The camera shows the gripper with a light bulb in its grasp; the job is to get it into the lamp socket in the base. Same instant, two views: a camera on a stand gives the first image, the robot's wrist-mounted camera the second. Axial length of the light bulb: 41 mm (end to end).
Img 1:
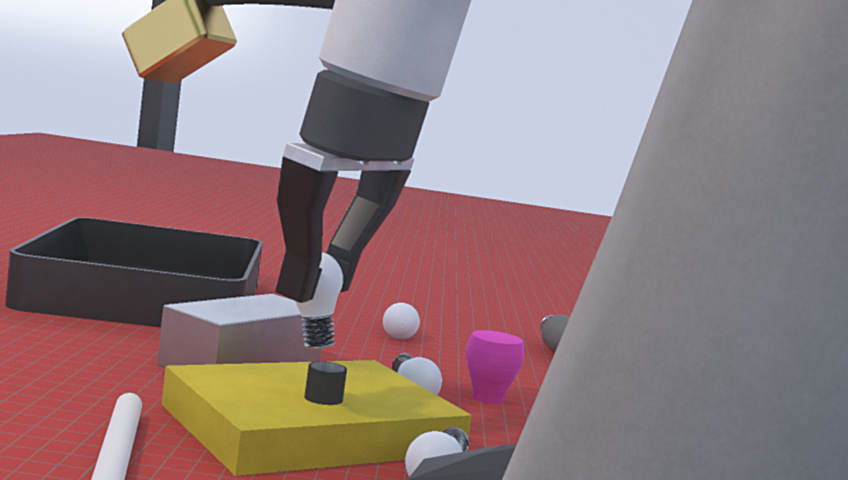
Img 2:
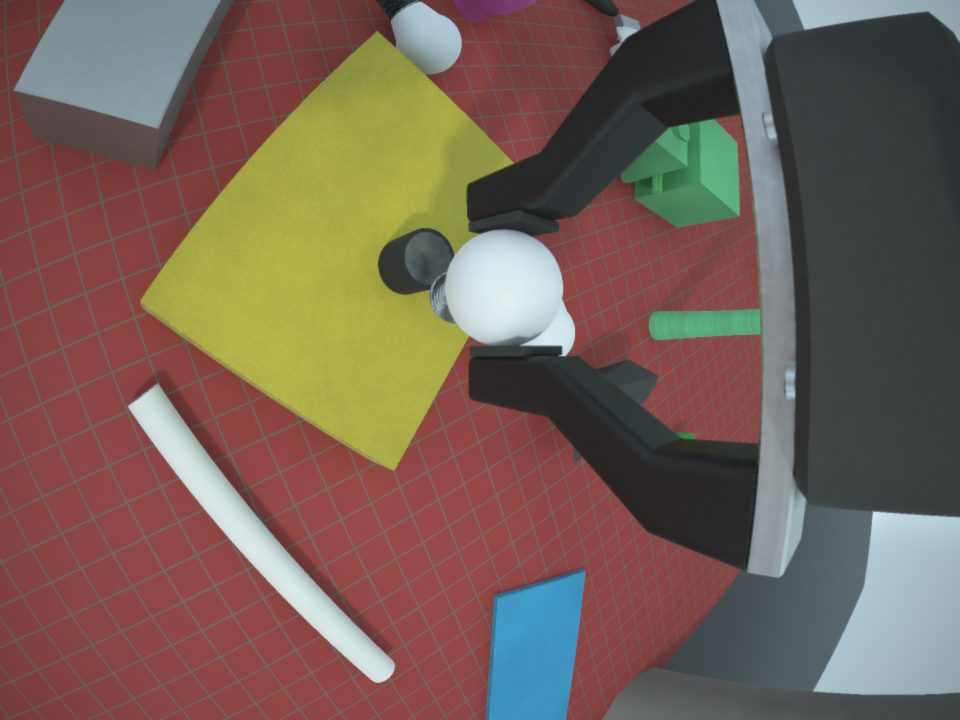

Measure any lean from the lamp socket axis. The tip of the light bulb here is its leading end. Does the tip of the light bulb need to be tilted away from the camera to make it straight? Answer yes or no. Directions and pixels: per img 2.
no
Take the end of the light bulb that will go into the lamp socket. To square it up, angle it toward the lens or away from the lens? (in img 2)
Toward the lens
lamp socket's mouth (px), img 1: (327, 367)
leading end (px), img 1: (319, 345)
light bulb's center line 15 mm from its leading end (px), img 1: (317, 311)
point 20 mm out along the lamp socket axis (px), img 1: (333, 324)
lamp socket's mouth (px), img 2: (428, 258)
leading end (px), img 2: (453, 296)
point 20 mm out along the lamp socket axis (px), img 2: (468, 245)
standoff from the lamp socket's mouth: 12.2 mm
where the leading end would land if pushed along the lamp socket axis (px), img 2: (430, 301)
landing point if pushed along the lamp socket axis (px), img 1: (316, 372)
